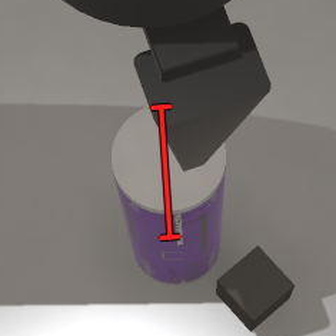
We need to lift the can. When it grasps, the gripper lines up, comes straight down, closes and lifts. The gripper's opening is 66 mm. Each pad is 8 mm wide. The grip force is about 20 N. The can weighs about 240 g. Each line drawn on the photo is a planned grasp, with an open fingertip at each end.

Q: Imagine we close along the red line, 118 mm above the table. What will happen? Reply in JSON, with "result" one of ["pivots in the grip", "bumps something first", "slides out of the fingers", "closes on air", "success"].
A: {"result": "success"}
